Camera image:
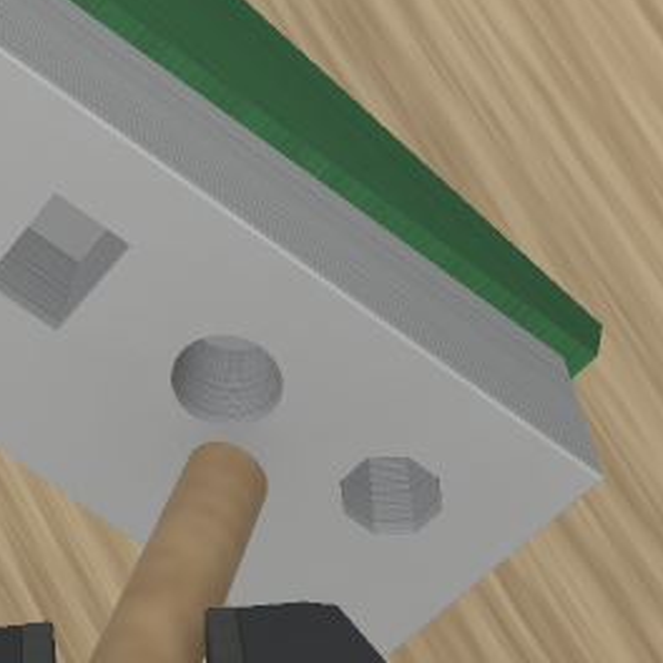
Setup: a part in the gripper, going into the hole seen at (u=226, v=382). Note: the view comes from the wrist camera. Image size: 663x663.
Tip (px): (226, 477)
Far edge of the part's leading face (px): (223, 510)
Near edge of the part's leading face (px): (229, 443)
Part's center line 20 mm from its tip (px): (153, 645)
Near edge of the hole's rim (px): (230, 335)
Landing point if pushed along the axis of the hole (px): (228, 456)
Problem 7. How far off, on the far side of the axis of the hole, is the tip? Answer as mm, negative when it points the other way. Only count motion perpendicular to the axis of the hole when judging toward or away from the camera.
8
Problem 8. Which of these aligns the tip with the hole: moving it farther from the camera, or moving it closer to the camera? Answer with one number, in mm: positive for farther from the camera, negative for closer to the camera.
-8
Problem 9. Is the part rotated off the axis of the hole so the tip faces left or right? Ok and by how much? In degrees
Right, 13°
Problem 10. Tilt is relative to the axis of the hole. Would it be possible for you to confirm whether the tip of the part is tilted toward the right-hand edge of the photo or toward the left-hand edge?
It is tilted toward the right-hand edge.
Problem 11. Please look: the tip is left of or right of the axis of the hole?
Right
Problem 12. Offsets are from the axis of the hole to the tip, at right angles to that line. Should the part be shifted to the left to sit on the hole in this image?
Yes
